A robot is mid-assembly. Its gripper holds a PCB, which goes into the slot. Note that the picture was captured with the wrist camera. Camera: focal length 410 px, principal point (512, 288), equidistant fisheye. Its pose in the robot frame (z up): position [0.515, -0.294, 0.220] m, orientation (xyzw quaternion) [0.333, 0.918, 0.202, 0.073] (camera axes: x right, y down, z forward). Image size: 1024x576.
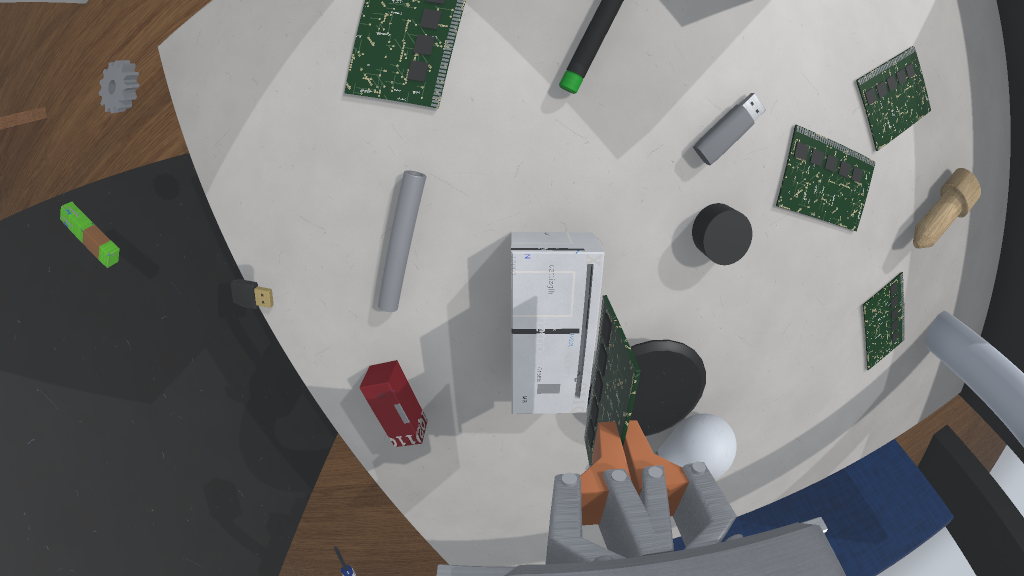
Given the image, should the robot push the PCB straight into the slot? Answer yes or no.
Yes. It's lined up and straight, so slide it straight in.

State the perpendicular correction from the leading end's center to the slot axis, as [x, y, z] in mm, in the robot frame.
[0.3, 0.4, 0.0]

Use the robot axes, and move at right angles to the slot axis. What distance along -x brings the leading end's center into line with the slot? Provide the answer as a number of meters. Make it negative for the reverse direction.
-0.0003

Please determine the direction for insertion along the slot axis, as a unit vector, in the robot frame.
[0.00, 0.00, -1.00]

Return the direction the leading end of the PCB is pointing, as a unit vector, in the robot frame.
[0.00, 0.00, -1.00]
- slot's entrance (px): (583, 337)
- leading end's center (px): (594, 374)
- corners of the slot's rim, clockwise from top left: (587, 264), (593, 264), (579, 397), (574, 397)
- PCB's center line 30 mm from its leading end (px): (606, 419)
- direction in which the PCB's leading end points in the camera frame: [0.00, -0.42, 0.91]
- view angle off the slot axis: 33°
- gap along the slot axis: 0.0332 m
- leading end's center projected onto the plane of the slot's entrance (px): (584, 336)
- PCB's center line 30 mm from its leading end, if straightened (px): (607, 419)
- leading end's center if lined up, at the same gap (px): (594, 375)
